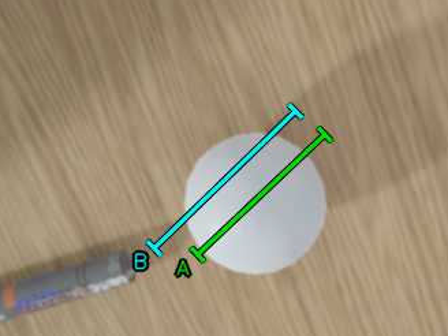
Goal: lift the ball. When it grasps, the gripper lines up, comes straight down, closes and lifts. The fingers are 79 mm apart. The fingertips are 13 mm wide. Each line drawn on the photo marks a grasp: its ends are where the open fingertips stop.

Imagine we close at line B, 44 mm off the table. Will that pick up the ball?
No
